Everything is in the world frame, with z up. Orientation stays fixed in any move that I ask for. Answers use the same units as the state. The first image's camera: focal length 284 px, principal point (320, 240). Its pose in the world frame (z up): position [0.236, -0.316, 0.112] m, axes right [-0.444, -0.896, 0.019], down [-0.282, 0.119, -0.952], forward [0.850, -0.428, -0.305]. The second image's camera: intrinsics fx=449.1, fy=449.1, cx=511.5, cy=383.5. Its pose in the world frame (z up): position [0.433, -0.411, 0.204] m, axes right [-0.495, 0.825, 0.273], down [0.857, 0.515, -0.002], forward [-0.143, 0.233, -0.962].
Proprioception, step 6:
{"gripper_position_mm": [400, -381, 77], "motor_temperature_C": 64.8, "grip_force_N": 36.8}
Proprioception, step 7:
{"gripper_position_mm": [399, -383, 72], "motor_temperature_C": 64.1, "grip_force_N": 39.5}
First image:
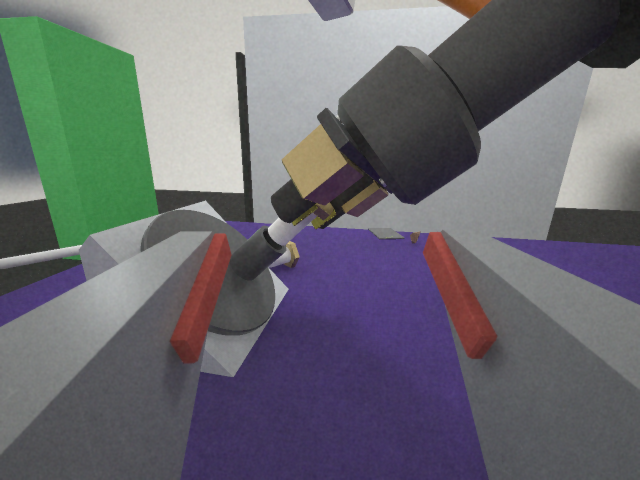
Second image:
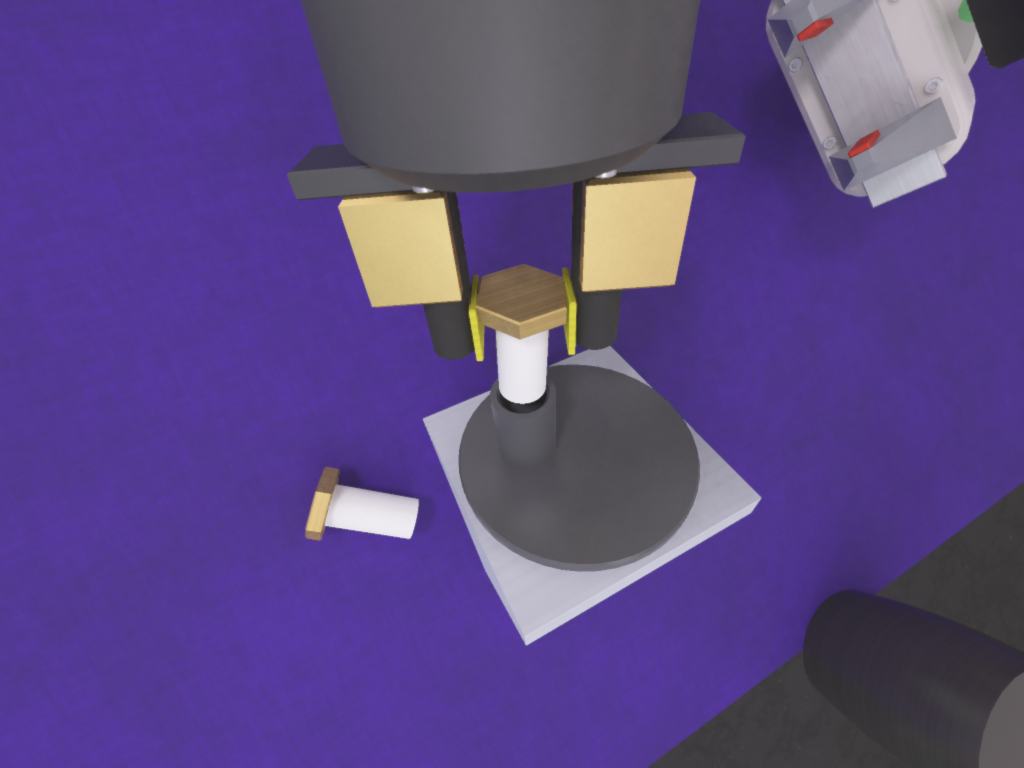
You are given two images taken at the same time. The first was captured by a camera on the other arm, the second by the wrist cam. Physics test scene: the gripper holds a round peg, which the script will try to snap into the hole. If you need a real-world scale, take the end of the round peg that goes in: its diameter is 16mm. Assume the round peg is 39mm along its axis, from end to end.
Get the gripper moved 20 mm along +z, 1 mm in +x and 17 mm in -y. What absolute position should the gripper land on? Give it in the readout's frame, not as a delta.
[400, -400, 92]
